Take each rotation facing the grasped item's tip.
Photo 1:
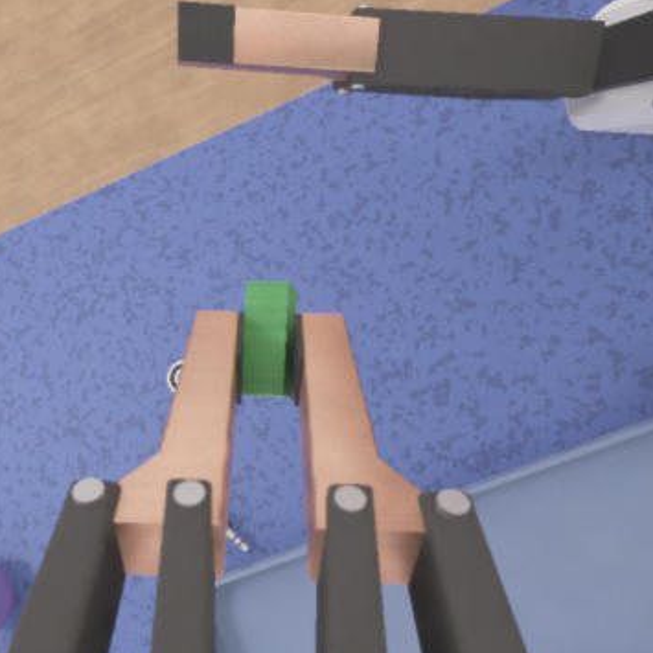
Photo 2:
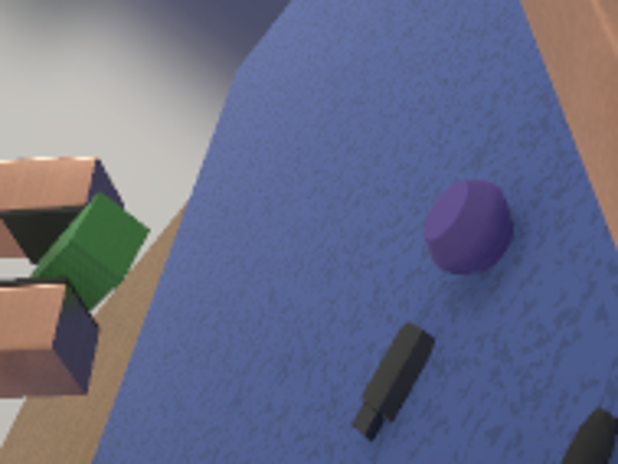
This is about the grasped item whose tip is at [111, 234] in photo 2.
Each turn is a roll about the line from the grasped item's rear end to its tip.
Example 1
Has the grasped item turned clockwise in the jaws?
yes
